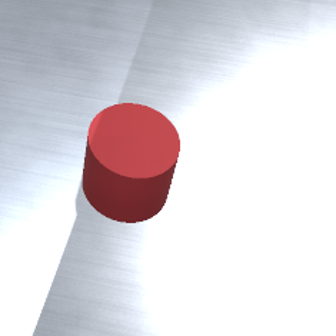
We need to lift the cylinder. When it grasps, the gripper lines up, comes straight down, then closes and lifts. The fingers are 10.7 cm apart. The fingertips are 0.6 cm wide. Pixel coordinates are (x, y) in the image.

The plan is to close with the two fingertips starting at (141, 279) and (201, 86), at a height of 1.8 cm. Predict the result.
It slips out as the fingers close.
